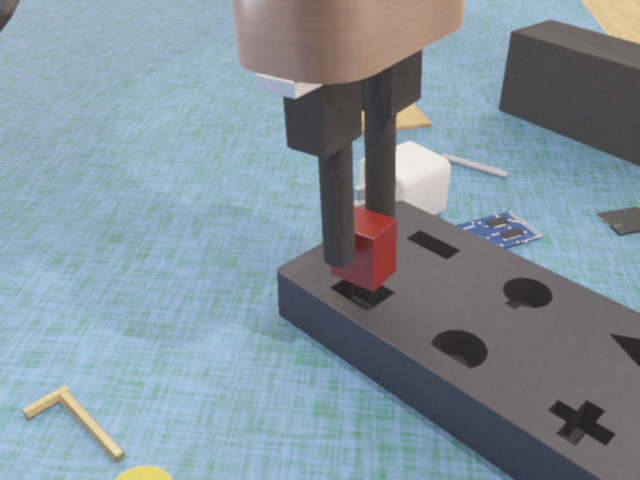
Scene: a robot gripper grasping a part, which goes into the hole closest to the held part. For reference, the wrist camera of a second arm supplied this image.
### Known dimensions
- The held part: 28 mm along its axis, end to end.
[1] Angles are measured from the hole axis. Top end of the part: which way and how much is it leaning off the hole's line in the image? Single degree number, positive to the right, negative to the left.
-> -3°

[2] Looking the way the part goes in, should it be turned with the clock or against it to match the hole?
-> With it

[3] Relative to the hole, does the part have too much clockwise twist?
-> No.

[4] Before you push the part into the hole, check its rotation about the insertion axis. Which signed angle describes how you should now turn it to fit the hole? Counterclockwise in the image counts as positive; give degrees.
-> -8°

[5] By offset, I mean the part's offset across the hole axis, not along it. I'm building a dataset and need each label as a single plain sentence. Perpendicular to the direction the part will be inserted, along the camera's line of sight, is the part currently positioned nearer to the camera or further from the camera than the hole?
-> It is positioned nearer to the camera.
